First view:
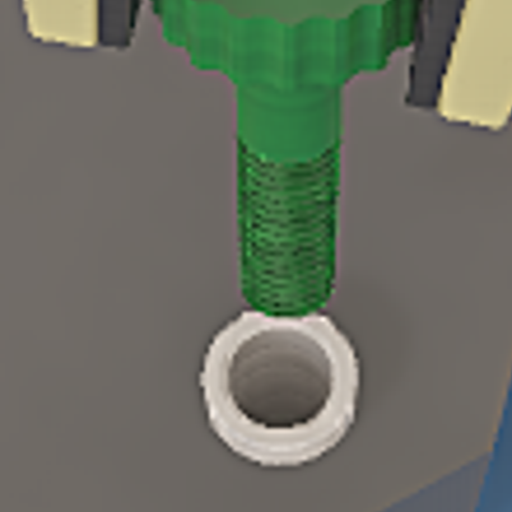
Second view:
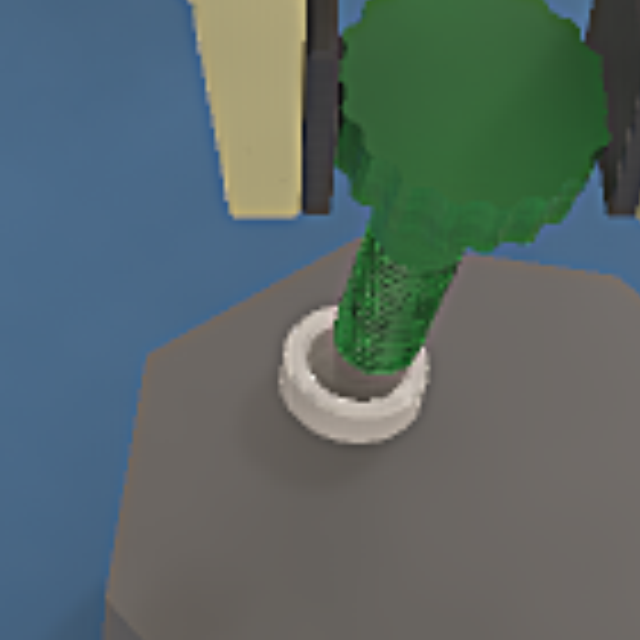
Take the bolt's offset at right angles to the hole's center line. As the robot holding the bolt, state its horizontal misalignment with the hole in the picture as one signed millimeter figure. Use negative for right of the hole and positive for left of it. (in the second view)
-1.2 mm

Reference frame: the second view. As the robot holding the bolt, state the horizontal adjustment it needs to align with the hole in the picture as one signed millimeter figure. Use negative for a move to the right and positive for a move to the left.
+1.2 mm

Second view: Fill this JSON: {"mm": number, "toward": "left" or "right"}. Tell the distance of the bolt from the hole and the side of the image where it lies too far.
{"mm": 1.2, "toward": "right"}

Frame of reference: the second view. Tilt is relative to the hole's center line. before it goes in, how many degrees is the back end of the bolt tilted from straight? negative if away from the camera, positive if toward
+13.9°

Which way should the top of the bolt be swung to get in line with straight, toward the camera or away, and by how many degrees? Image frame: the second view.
Away from the camera, 13.9°

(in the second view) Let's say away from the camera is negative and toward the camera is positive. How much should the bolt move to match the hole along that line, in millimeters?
-4.7 mm

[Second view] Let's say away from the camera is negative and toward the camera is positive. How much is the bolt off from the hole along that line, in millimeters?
+4.7 mm

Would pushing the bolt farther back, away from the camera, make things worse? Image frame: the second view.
No

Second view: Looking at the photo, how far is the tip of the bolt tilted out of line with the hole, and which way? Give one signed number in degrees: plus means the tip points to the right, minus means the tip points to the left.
-3.8°

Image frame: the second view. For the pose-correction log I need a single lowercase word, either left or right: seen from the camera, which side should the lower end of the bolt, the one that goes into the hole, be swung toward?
right
